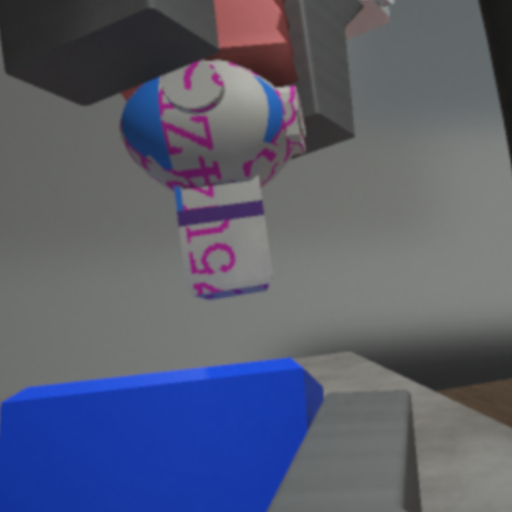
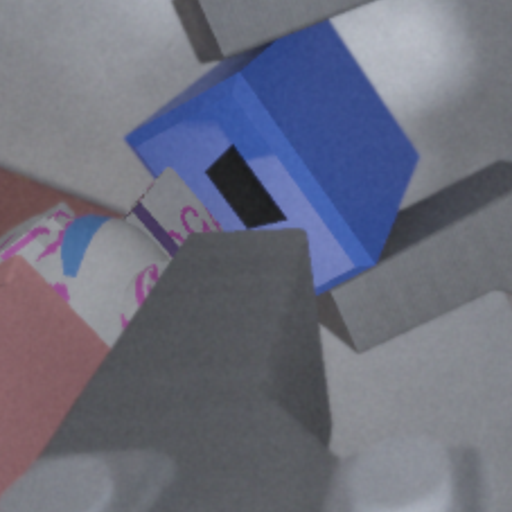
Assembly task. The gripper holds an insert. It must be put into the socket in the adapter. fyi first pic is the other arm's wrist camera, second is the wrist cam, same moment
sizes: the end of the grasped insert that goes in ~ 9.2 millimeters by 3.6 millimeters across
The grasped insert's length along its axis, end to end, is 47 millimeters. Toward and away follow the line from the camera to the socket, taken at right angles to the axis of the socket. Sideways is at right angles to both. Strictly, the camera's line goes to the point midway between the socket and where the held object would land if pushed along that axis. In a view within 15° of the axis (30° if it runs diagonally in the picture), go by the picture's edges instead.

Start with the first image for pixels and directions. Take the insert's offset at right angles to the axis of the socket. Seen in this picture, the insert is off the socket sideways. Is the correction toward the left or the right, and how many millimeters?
Toward the left, 3.7 mm
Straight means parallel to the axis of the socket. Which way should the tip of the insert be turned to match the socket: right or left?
Left
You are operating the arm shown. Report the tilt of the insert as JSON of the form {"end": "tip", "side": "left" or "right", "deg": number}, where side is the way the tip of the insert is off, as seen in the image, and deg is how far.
{"end": "tip", "side": "right", "deg": 5}
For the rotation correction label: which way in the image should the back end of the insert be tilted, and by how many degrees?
Right, 5°
